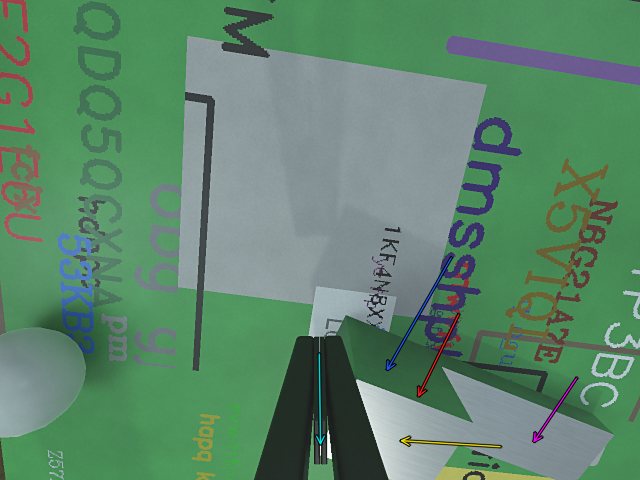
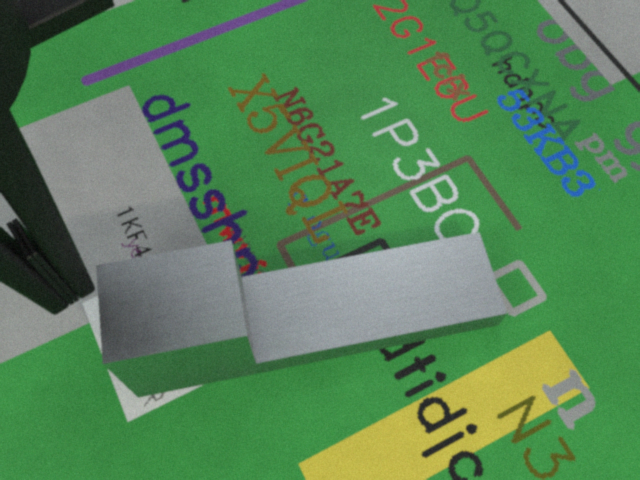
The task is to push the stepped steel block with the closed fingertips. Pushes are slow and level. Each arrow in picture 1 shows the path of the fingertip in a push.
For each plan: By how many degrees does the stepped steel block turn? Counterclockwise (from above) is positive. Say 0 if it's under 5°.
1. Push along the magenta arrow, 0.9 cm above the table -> -21
